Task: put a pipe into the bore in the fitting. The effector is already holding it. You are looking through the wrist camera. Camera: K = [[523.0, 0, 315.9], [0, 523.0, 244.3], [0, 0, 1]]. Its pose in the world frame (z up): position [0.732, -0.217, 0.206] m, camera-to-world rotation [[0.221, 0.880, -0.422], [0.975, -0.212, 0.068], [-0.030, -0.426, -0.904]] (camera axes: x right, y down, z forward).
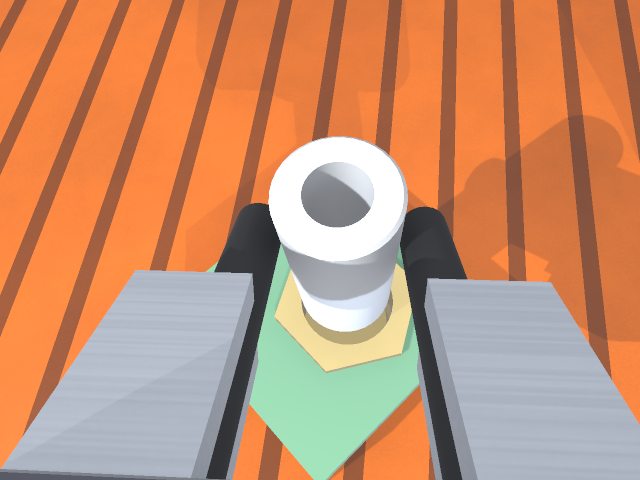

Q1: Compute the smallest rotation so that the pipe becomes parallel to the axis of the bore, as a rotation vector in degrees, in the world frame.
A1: [-3, -3, 0]
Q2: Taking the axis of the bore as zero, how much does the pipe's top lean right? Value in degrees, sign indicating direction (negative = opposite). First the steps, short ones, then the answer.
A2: Lower end at [345, 287]
50 mm back along its center line: [340, 229]
If it were straight, that would be at [348, 217]
The difference has a component of 7.8 px left
At about 4.02 px/mm, that's 7.8 / 4.02 = 1.9 mm
Its top leans asin(1.9 / 50) = 2° that way, so its lower end points right
Answer: -2
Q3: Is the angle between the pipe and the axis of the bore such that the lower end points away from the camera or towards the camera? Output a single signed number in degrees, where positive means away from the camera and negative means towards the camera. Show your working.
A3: If it were straight, the pipe would be seen about 21° from end-on
It's seen about 17° from end-on
Its top leans 21 - 17 = 4° towards the camera, so its lower end points away from the camera
Answer: 4
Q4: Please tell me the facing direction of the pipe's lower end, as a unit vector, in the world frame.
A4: [-0.05, 0.06, -1.00]
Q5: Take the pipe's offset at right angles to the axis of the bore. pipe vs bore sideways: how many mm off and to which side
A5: 1.0 mm, left
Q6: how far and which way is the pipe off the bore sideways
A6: 1.0 mm left
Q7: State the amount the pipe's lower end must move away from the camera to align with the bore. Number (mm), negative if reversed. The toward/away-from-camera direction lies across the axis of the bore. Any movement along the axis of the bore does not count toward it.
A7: -0.5
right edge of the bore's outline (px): [392, 302]
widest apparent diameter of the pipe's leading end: 89 px
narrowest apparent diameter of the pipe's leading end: 85 px
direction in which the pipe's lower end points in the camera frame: [0.07, 0.37, 0.93]
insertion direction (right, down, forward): [0.03, 0.43, 0.90]
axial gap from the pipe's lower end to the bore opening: 10.6 mm
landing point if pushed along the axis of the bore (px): [344, 298]
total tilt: 5°
